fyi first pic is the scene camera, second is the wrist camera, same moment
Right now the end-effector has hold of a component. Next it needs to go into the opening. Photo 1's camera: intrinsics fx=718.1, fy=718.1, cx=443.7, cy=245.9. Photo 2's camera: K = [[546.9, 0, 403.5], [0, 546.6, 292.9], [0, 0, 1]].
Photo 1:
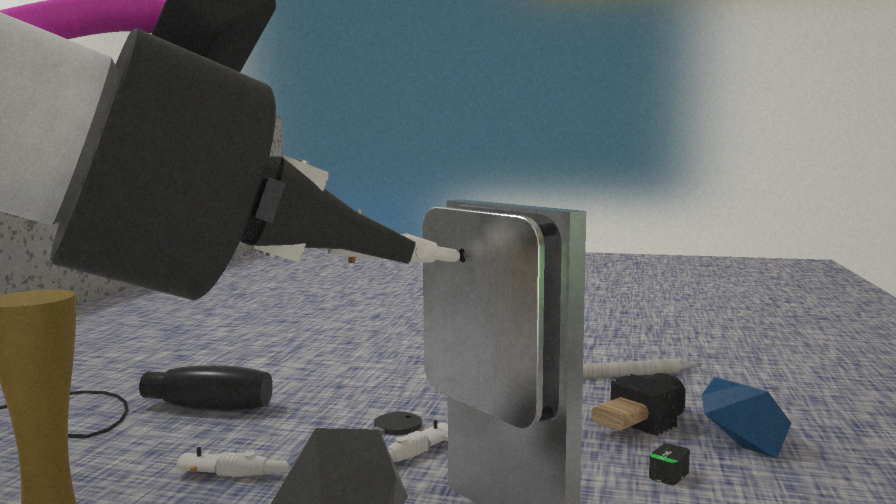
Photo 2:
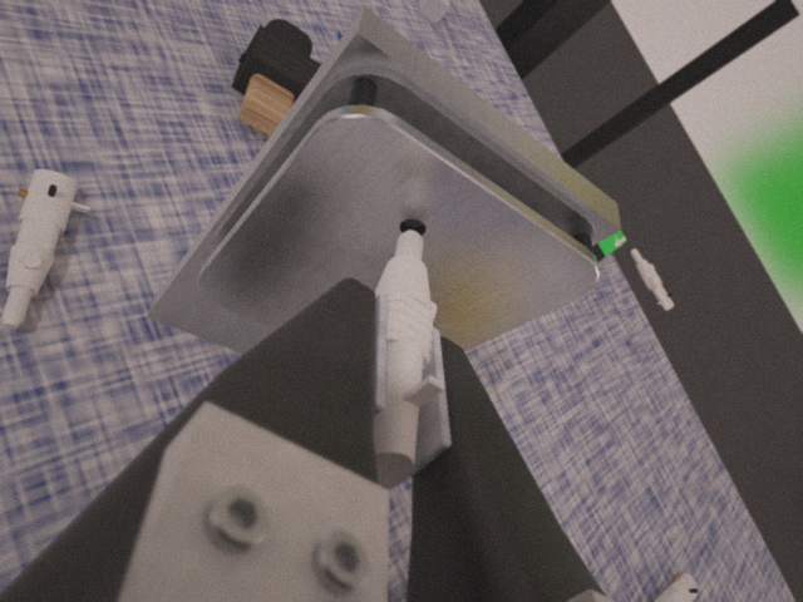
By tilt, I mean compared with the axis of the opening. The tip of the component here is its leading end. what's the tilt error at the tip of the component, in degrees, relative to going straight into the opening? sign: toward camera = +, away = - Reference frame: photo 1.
+5.9°
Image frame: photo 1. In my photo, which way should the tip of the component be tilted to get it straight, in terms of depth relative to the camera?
Away from the camera
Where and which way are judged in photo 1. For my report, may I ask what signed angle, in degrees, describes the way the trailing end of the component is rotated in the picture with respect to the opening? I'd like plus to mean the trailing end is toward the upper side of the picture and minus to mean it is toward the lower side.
+13.8°
